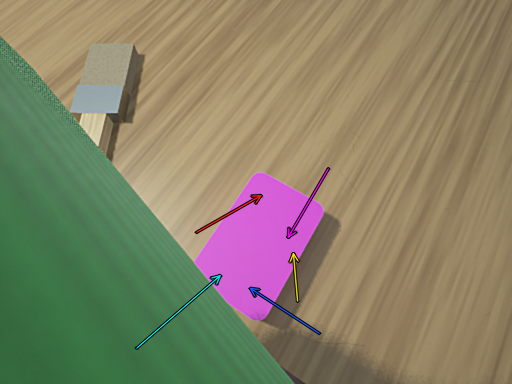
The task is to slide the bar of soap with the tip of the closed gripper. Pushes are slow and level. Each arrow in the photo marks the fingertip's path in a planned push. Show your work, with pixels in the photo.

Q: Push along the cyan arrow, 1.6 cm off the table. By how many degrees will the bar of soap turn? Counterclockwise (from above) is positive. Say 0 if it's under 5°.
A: Center of mass: (259, 243)
Path: (136, 348) to (220, 275)
The line of the push goes through the center of mass.
That leaves almost no lever to turn it.
Answer: 0
